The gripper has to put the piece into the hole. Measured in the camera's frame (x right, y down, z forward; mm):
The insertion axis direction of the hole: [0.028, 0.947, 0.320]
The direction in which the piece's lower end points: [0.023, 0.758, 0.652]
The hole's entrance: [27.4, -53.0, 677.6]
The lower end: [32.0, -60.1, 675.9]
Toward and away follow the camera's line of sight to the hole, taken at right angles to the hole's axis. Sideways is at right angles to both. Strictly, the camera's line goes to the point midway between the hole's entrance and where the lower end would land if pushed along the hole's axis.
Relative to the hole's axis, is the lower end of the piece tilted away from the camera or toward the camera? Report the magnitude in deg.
22 degrees away
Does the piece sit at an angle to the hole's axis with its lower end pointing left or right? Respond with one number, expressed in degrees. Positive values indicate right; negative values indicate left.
-1
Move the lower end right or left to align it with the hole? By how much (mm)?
4.7 mm left
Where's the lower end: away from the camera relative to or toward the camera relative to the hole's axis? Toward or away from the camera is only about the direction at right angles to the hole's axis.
Away
